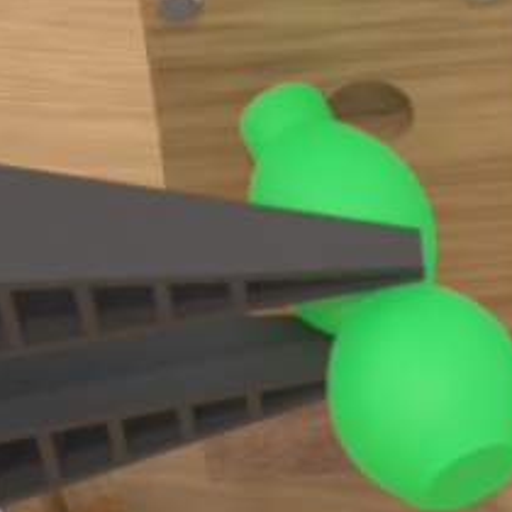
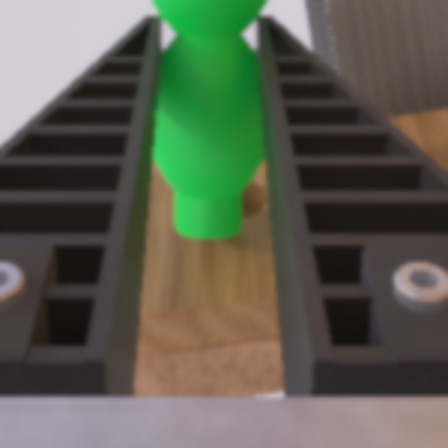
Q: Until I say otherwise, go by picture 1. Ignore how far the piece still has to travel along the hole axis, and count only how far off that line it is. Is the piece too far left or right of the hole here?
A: left

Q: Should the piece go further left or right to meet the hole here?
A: right

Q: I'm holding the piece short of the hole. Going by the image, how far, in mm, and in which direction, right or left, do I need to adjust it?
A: 13.4 mm, right

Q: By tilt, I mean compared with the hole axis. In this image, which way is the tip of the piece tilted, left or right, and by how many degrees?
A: Left, 20 degrees

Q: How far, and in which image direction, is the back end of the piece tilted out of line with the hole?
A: 20° to the right

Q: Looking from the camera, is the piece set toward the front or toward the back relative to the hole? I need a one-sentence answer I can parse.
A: It is set toward the front.

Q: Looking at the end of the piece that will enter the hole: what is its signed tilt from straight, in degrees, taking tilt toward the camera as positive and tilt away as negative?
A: 10°
